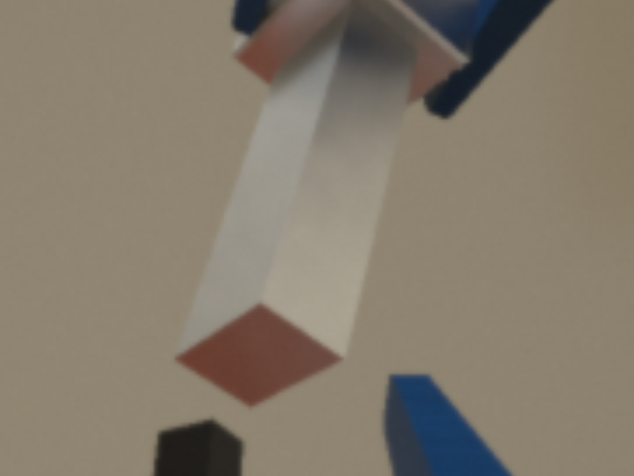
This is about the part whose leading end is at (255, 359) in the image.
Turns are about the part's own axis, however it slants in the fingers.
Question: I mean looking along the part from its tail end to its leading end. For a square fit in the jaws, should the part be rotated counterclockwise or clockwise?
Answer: clockwise

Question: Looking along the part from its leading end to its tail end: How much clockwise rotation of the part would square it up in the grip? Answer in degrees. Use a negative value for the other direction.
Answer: -15.2
